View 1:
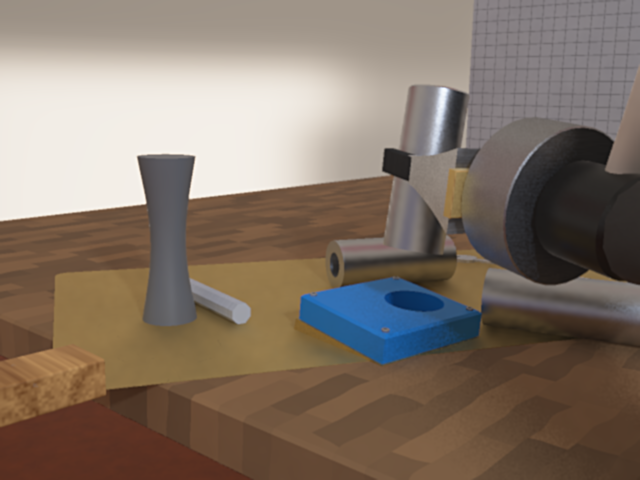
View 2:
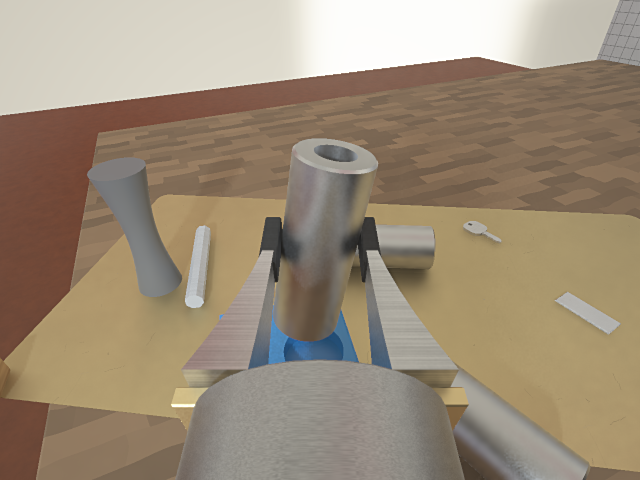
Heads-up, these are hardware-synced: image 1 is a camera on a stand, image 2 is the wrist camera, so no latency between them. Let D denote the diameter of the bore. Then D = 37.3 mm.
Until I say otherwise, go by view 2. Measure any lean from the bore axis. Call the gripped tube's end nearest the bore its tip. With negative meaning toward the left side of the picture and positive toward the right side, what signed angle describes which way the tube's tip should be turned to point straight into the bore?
+9°
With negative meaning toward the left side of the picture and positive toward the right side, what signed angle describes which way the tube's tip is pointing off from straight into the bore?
-9°
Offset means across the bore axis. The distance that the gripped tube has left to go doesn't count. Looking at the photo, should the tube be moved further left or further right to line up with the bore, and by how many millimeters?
Further right, 4.2 mm
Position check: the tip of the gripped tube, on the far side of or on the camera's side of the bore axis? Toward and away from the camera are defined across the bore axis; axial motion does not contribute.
Far side
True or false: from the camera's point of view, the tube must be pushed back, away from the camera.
False
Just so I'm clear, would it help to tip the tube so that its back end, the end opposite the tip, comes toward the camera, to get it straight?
Yes
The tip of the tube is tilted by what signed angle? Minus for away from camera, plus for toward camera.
+8°
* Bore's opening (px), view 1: (414, 300)
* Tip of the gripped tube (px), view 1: (412, 249)
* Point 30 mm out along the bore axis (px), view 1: (419, 254)
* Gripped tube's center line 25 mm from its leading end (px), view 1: (419, 208)
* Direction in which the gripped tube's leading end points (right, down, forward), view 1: [-0.15, 0.99, 0.07]
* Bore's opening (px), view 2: (313, 350)
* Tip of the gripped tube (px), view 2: (305, 315)
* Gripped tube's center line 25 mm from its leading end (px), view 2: (311, 282)
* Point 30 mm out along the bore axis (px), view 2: (313, 321)
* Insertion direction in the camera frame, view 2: [0.00, 0.74, 0.67]
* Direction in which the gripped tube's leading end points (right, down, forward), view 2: [-0.15, 0.82, 0.55]
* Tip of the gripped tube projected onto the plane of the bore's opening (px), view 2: (306, 347)
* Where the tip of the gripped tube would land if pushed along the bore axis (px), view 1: (406, 300)
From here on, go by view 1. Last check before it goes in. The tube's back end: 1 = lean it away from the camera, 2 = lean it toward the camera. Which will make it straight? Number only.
2
